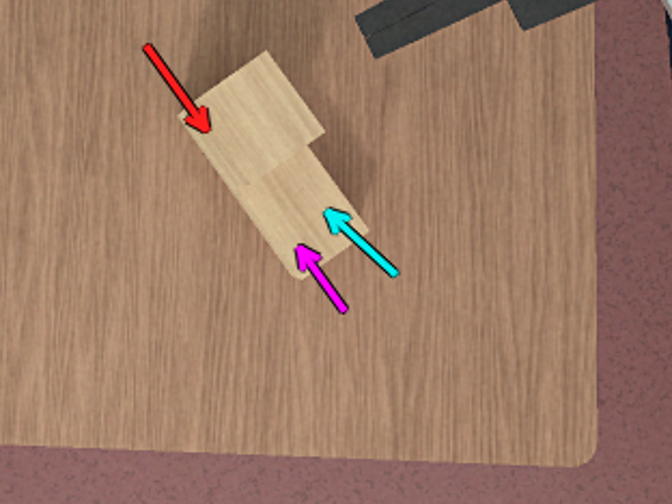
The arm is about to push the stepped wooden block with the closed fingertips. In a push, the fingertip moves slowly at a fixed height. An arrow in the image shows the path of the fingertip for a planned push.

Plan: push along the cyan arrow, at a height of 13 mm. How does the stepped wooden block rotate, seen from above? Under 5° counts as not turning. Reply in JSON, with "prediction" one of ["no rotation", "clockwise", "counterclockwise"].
{"prediction": "no rotation"}
